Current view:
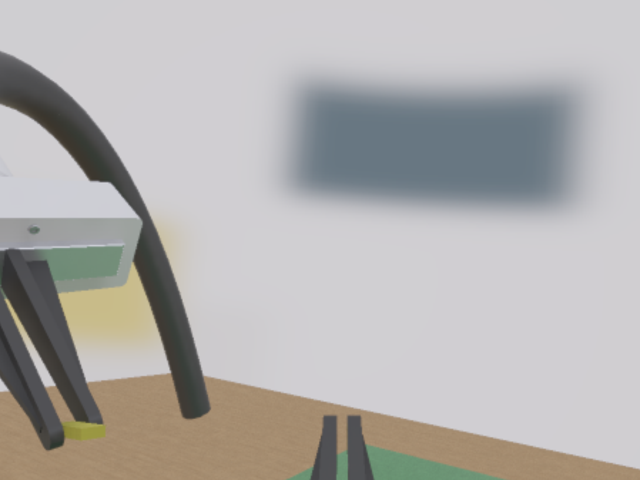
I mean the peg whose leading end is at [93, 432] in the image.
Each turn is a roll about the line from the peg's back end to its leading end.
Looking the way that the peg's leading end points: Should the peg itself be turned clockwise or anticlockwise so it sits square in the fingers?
Clockwise
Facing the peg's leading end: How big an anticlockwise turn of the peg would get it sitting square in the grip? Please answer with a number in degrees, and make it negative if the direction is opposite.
10.7
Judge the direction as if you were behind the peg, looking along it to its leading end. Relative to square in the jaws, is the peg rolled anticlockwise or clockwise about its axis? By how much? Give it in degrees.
Anticlockwise, 10.7°
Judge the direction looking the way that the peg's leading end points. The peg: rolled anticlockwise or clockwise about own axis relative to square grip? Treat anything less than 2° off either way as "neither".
Anticlockwise
